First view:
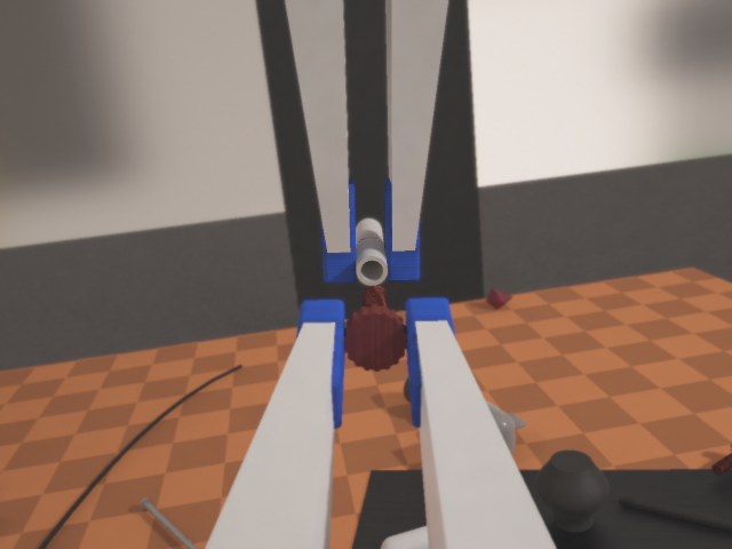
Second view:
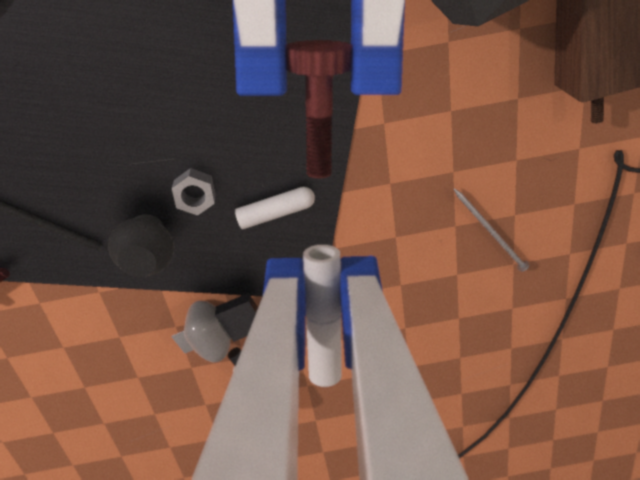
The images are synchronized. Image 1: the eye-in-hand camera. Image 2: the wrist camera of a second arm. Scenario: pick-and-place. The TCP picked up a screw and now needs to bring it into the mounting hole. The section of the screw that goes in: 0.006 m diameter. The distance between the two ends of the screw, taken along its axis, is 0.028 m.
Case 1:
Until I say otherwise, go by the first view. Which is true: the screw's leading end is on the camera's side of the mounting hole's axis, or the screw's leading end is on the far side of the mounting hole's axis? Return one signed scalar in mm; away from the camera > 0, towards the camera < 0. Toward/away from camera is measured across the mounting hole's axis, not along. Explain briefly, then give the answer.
The first view: tip at (374, 295), mounting hole at (372, 271)
The second view: tip at (319, 173), mounting hole at (321, 253)
Let g be the gap along the axis, d the offset away from the first view's camera, and s the offset to the right in the first view
s ≈ 0.2 mm
In the first view it looks 6.3 mm out along the axis: 0.35 g + 0.94 d = 6.3
In the second view it looks 18.4 mm out along the axis: 0.88 g + 0.48 d - 0.03 s = 18.4
Solving: g = 21.7 mm, d = -1.4 mm
Answer: -1.4

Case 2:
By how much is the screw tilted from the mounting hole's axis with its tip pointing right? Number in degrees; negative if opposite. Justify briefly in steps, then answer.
Tip at (374, 295)
20 mm back along its center line: (375, 326)
If it were straight, that would be at (377, 328)
The difference has a component of 2.2 px left
At about 4.31 px/mm, that's 2.2 / 4.31 = 0.5 mm
Its back end leans asin(0.5 / 20) = 1° that way, so its tip points right
Answer: 1

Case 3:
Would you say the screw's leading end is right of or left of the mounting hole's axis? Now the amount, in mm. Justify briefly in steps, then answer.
Tip at (374, 295), mounting hole at (372, 271)
Gap along the axis ≈ 21.8 mm
Pushed straight in, it lands at (372, 266)
Its miss has a component of 0.6 px right
Scale that way ≈ 3.43 px/mm
Offset = 0.6 / 3.43 = 0.2 mm
Answer: right, 0.2 mm
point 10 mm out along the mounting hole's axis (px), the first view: (373, 283)
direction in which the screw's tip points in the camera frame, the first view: [0.01, -0.34, 0.94]
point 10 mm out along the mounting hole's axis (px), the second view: (320, 217)
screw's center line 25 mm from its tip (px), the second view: (319, 62)
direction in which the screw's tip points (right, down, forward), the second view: [0.00, 0.88, 0.48]
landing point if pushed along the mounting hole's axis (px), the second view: (321, 256)
